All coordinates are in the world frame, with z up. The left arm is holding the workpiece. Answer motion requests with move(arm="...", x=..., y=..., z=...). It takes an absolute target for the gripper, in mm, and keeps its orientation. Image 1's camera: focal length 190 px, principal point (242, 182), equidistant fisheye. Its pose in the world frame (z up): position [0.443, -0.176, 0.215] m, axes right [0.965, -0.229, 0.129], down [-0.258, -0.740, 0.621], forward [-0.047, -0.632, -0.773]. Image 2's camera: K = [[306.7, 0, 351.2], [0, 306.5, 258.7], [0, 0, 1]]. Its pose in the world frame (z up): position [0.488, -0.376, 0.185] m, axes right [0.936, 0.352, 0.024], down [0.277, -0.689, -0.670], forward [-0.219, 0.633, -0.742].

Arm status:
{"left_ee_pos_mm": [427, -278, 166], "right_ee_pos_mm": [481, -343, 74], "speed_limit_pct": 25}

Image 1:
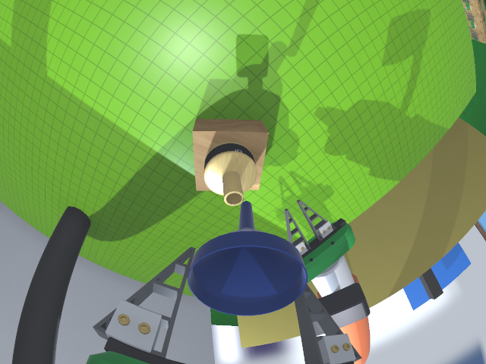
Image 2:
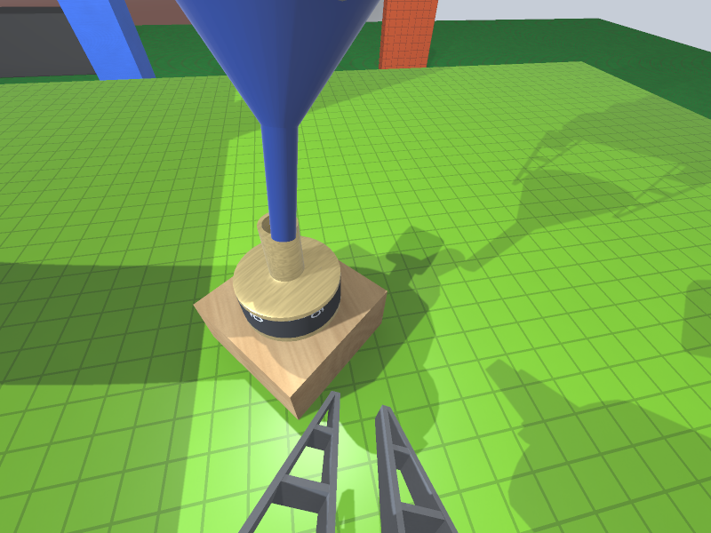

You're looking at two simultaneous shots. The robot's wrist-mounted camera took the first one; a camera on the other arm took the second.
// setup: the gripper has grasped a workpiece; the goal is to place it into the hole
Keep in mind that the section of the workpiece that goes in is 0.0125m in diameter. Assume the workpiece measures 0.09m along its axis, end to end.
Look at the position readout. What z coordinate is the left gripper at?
166 mm
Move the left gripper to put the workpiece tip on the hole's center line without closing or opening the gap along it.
move(arm="left", x=418, y=-269, z=166)
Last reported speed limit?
25%
